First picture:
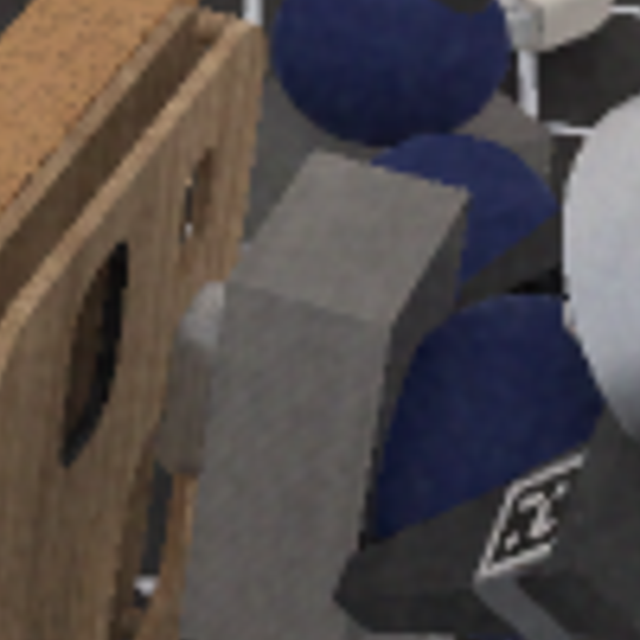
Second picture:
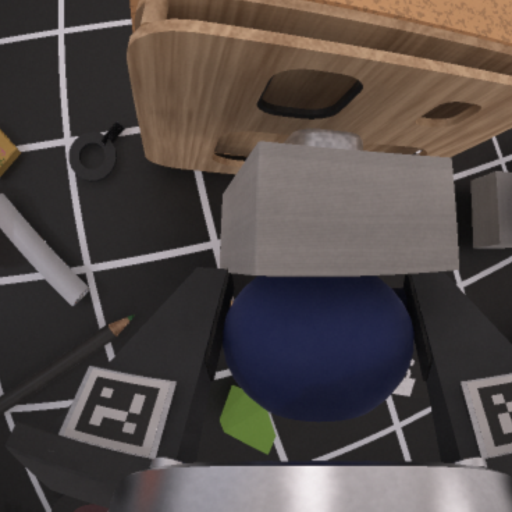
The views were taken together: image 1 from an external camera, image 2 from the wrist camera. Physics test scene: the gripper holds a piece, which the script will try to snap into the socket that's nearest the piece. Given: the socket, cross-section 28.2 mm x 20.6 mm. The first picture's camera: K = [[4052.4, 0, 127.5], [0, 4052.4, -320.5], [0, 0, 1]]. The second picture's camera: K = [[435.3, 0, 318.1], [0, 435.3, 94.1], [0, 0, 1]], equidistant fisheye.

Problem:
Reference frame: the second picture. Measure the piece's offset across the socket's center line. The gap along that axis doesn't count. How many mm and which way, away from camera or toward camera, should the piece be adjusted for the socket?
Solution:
1.5 mm toward the camera.
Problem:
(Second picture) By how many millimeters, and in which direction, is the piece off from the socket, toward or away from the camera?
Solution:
1.5 mm away from the camera
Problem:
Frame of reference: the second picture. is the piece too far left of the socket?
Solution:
no
